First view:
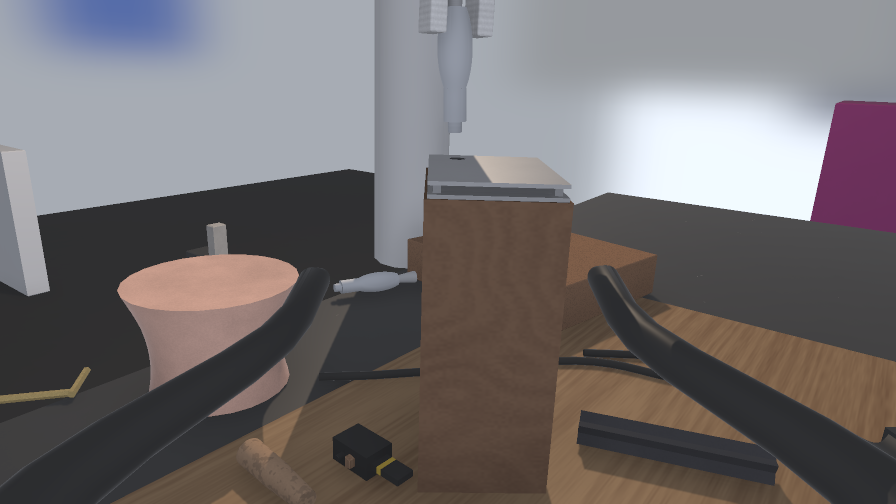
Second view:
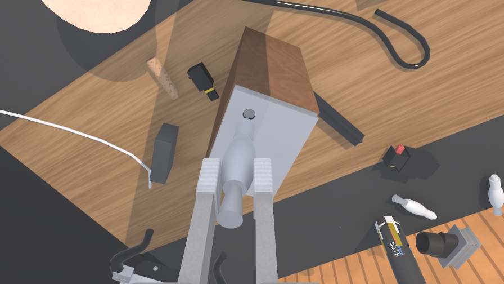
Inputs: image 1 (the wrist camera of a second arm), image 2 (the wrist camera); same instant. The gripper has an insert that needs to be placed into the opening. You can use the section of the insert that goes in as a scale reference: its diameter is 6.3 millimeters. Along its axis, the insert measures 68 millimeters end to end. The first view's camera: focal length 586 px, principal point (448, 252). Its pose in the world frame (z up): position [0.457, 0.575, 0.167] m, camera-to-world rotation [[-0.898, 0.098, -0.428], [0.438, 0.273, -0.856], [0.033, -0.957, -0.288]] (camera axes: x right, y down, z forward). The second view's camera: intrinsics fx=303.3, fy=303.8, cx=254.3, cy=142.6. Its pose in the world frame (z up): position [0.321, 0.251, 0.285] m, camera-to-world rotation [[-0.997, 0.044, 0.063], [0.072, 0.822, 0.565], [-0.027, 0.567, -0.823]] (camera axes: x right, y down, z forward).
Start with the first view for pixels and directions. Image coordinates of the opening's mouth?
(457, 158)

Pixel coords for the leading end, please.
(454, 132)

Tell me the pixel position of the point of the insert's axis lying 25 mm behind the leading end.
(454, 74)

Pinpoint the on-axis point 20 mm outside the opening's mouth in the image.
(459, 113)

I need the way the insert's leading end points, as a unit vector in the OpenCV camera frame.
[0.00, 0.95, 0.30]

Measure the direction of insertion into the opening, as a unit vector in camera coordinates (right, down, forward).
[-0.03, 0.96, 0.29]

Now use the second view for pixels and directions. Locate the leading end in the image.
(246, 122)

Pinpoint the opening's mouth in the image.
(249, 114)

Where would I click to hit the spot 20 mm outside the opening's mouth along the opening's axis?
(247, 133)

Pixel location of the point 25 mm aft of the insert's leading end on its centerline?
(241, 149)

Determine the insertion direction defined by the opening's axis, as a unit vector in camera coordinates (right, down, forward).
[0.03, -0.57, 0.82]

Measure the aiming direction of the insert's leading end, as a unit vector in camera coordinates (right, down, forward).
[0.06, -0.57, 0.82]

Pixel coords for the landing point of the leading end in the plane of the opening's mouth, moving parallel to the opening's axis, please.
(247, 112)

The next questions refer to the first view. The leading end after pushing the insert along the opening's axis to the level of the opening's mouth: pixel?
(453, 158)

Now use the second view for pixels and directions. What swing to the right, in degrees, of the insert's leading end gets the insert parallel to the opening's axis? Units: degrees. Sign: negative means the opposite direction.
-2

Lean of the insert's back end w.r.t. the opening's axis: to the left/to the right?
Left

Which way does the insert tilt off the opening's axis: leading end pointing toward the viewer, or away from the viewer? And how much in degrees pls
0 degrees

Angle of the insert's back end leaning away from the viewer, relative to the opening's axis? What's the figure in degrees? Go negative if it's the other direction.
0

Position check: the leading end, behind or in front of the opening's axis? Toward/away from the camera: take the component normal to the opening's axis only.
In front

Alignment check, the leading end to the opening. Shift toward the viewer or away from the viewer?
Away

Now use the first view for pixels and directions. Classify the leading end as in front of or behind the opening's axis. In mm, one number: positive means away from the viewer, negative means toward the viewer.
+0.9
